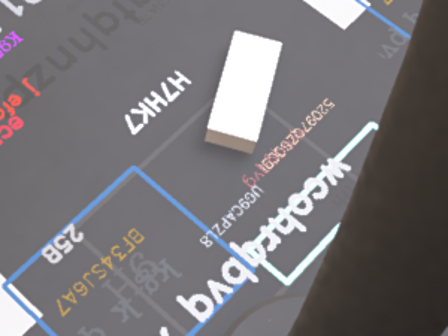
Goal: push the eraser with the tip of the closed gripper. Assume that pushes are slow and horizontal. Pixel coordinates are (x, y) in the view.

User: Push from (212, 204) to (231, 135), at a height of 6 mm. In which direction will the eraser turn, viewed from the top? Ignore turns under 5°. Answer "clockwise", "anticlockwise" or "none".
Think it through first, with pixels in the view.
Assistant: In the view, it goes mostly up.
The center of mass is at (243, 91).
The push's line passes through the center of mass.
Pushing up, through the center of mass, slides it with almost no turn.
Answer: none
